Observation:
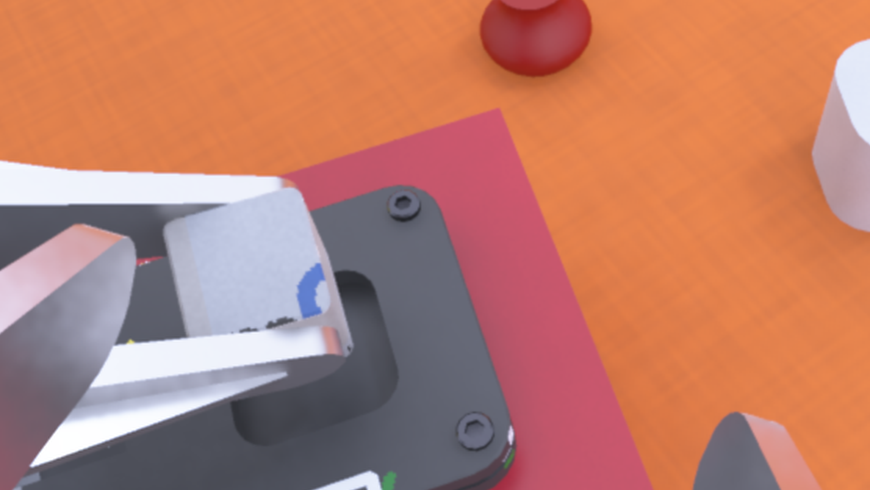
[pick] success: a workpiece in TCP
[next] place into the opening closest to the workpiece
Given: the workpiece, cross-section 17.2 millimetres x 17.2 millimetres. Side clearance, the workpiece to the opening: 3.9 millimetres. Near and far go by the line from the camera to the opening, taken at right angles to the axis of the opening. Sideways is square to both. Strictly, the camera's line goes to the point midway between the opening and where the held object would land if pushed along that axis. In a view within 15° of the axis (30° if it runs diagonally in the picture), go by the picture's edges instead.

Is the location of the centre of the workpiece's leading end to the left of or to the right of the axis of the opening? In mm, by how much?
0.0 mm
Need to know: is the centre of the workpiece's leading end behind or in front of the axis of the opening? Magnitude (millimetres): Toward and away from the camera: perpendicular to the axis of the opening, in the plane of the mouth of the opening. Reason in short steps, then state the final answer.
Leading end at [281, 316], opening at [306, 354]
Gap along the axis ≈ 9.6 mm
Pushed straight in, it lands at [300, 344]
Its miss has a component of 11.1 px away from the viewer
Scale that way ≈ 5.73 px/mm
Offset = 11.1 / 5.73 = 1.9 mm
=> behind, 1.9 mm
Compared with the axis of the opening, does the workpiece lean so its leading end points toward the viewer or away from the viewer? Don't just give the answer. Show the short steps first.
Leading end at [281, 316]
20 mm back along its center line: [251, 272]
If it were straight, that would be at [233, 245]
The difference has a component of 29.7 px toward the viewer
At about 6.56 px/mm, that's 29.7 / 6.56 = 4.5 mm
Its tail end leans asin(4.5 / 20) = 13° that way, so its leading end points away from the viewer
=> away
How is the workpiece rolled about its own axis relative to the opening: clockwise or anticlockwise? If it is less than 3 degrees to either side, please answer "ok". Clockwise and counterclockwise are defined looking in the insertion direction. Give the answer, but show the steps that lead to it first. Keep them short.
Across its leading end, its midline runs from [224, 333] to [337, 300]
Matched to the opening, that would run from [224, 333] to [337, 300]
So it's rolled about 0°
=> ok
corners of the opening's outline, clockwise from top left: [213, 310], [367, 261], [406, 400], [239, 456]
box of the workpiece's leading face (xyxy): [212, 249, 352, 387]
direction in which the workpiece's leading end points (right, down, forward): [-0.06, 0.33, 0.94]
